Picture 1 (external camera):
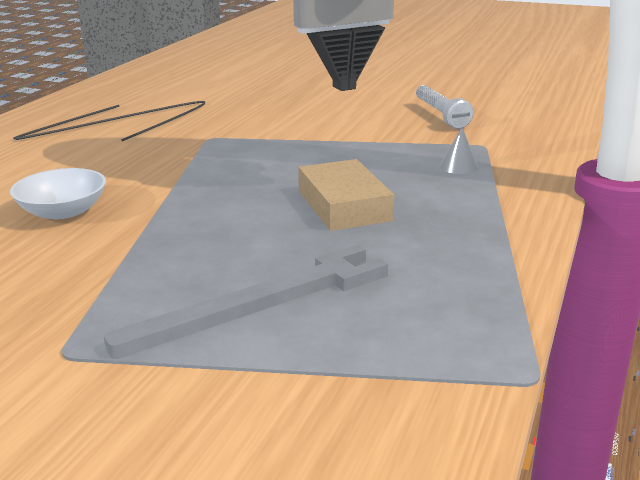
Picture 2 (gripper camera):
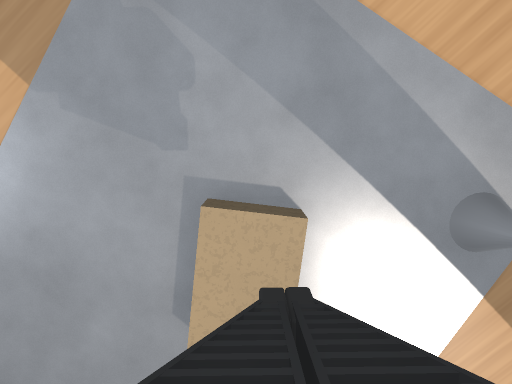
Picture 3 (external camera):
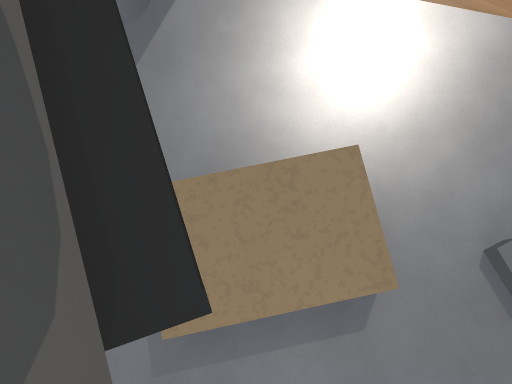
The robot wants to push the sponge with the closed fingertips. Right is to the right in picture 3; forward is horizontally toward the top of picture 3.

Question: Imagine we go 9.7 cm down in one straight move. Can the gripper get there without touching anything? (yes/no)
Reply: no
